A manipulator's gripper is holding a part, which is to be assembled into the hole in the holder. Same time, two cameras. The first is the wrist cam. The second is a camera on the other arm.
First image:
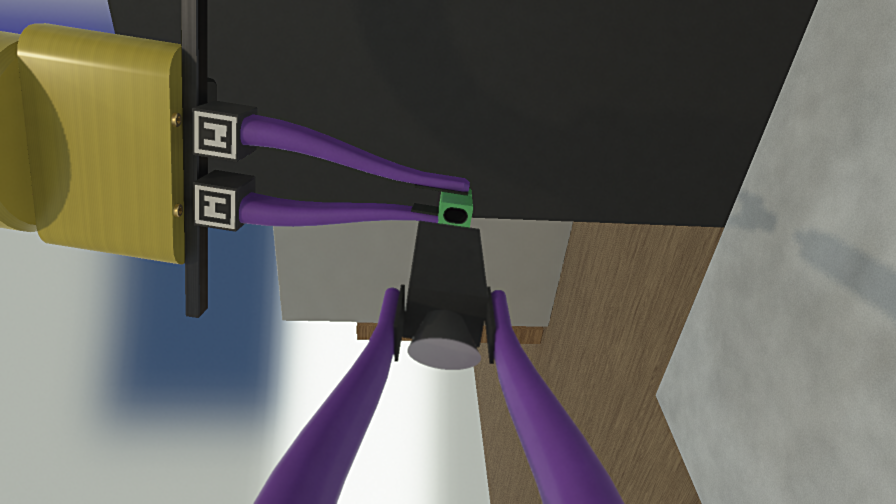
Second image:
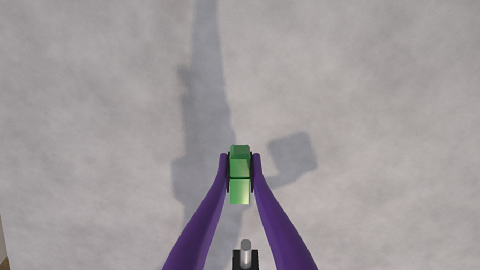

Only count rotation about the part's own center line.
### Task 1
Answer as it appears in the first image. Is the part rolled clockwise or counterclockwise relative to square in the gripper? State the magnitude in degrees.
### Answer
7° clockwise
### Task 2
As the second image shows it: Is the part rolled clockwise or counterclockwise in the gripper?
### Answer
Counterclockwise
